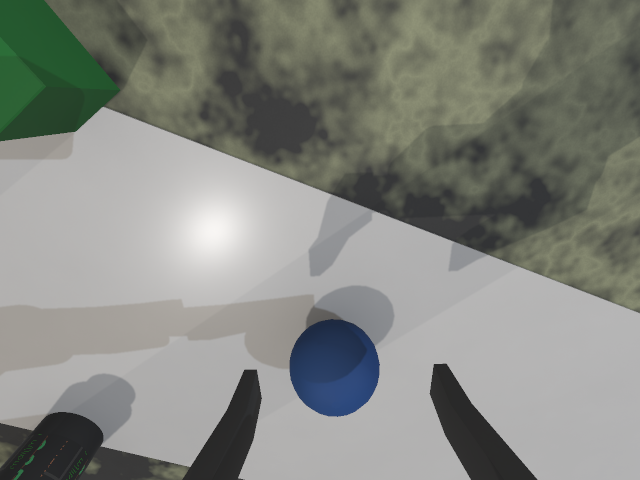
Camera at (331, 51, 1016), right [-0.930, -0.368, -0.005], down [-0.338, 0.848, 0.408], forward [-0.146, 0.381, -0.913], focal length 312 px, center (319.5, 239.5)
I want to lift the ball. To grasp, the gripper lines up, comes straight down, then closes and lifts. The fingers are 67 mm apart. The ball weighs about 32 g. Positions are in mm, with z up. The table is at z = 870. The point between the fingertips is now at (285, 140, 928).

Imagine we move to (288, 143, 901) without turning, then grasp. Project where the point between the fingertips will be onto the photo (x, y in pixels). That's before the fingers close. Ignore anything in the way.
(333, 337)

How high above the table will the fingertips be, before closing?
31 mm

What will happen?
A finger catches its edge, and pushes it aside.

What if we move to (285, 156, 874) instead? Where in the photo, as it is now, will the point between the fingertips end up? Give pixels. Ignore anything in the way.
(327, 321)
